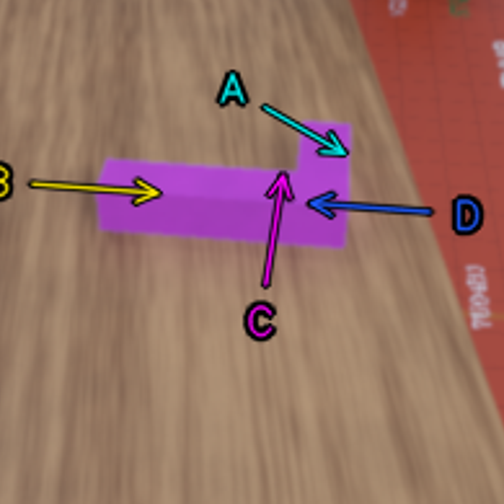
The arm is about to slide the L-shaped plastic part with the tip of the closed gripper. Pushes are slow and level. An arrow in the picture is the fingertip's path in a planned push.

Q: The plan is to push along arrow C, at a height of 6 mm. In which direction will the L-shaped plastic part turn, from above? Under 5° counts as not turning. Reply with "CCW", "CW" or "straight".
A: CCW
